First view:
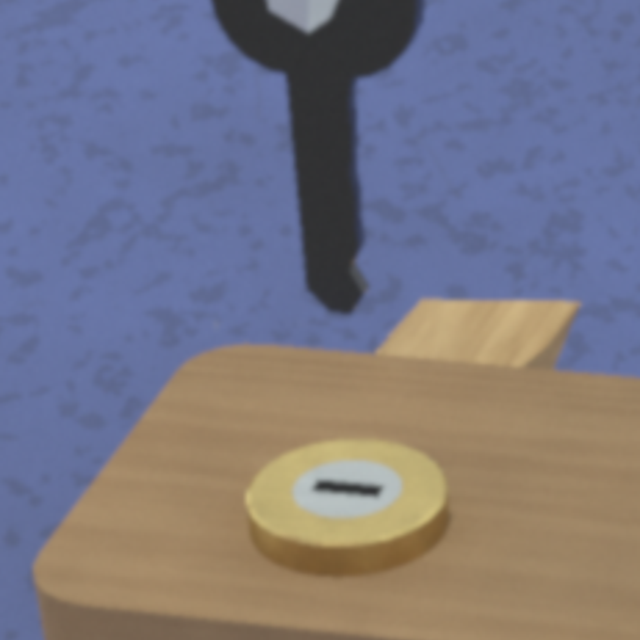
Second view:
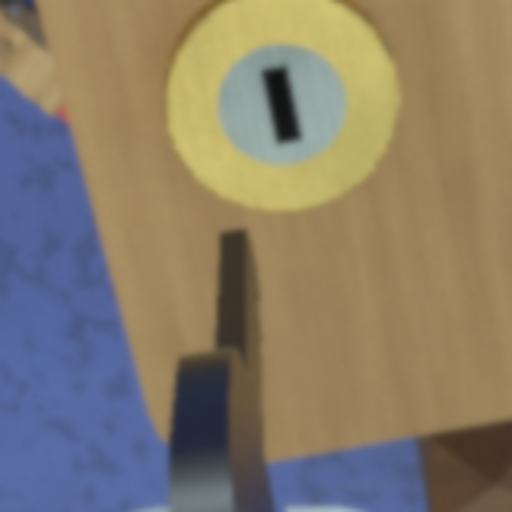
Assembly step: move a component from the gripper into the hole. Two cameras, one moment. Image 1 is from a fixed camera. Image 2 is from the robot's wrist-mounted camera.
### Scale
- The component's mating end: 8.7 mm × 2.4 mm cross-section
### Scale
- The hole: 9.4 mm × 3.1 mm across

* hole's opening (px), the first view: (347, 488)
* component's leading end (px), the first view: (344, 309)
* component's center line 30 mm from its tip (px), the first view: (324, 86)
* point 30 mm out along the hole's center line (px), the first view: (333, 290)
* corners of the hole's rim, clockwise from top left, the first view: (317, 479), (384, 485), (378, 497), (310, 491)
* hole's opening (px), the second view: (281, 105)
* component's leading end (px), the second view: (242, 258)
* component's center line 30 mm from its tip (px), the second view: (240, 441)
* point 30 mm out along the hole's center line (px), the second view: (292, 216)
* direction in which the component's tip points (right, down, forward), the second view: [0.00, -0.32, 0.95]
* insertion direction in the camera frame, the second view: [-0.01, -0.33, 0.94]
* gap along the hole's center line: 30.3 mm
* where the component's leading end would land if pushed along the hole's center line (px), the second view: (241, 138)
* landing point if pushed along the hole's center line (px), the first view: (358, 511)

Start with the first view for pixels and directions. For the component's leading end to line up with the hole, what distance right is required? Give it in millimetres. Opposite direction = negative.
-1.2

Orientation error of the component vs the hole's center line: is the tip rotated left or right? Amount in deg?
right, 1°

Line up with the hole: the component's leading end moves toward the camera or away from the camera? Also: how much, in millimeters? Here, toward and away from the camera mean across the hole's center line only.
away, 6.1 mm
